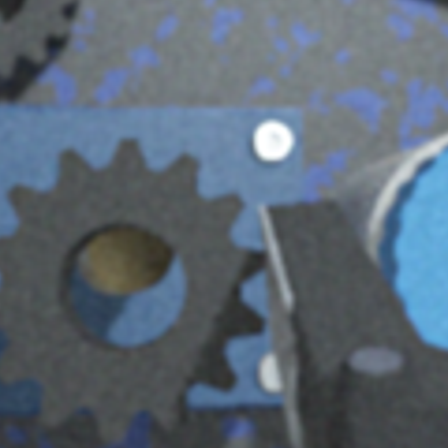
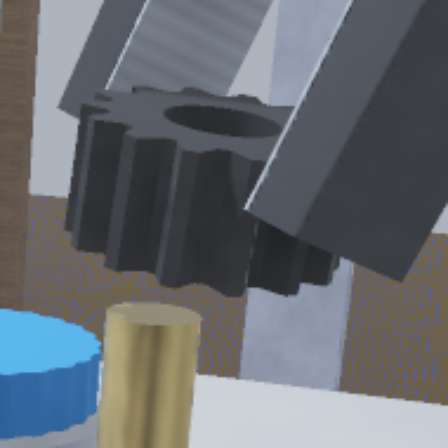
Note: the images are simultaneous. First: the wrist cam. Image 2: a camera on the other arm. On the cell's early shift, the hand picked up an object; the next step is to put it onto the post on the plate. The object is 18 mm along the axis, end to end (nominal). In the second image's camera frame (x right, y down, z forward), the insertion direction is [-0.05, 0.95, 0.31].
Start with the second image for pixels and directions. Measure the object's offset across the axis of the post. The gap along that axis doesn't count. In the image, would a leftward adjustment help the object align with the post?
Yes
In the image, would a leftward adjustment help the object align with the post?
Yes
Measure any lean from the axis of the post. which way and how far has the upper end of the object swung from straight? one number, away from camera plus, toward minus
-7°
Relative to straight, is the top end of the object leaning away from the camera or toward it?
It leans 7 degrees toward the camera.
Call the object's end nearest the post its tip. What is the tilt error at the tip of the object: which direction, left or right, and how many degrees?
Left, 4°
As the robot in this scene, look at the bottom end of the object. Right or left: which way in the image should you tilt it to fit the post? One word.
right
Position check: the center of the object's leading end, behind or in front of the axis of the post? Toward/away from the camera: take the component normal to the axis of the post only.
behind
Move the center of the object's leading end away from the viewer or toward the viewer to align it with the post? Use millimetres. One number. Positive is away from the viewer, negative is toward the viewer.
-1.6
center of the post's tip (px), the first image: (132, 248)
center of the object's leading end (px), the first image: (128, 286)
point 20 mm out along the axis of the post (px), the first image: (145, 242)
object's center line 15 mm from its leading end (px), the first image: (122, 286)
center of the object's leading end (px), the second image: (200, 247)
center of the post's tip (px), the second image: (153, 313)
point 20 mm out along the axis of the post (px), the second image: (165, 171)
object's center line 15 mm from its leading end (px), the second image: (218, 142)
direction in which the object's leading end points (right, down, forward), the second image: [-0.11, 0.90, 0.43]
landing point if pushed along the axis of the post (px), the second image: (193, 314)
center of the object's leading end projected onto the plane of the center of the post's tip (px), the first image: (123, 286)
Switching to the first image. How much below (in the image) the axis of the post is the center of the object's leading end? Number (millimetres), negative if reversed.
5.7
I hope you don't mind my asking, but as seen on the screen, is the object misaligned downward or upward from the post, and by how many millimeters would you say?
Downward, 5.7 mm
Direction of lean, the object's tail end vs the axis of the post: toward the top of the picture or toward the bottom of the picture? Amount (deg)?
down, 1°
